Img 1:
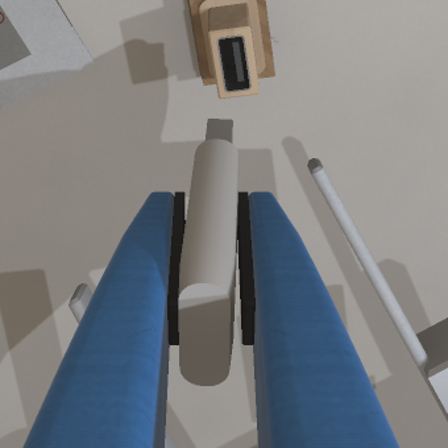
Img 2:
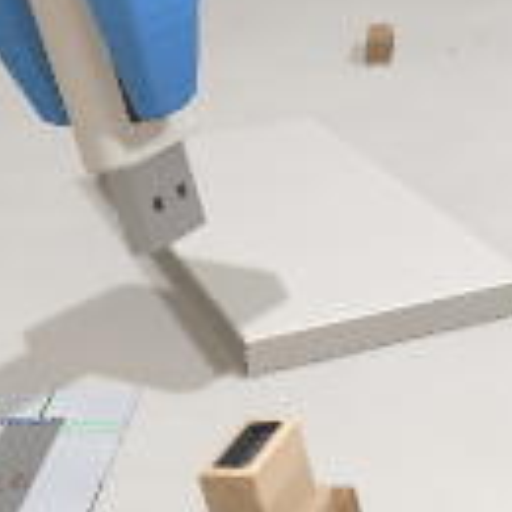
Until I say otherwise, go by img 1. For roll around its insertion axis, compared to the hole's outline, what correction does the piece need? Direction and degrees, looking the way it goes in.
Counterclockwise 8°
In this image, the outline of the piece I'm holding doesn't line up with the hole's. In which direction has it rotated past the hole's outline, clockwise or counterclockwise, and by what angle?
Clockwise, 8°.
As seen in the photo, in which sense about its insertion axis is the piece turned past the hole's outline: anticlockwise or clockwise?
clockwise
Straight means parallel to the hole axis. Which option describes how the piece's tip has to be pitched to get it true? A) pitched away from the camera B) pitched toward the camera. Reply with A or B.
B
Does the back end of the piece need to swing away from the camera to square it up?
Yes
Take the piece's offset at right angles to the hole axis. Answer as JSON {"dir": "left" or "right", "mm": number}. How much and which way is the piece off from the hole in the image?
{"dir": "left", "mm": 3.3}
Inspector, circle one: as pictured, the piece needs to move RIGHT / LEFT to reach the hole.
Right
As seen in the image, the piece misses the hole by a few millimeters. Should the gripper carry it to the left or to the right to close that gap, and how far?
To the right, 3.3 mm
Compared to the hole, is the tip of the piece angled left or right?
Right.
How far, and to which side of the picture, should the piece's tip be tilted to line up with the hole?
3° to the left
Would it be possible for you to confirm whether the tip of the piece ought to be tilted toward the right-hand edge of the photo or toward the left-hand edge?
It ought to be tilted toward the left-hand edge.
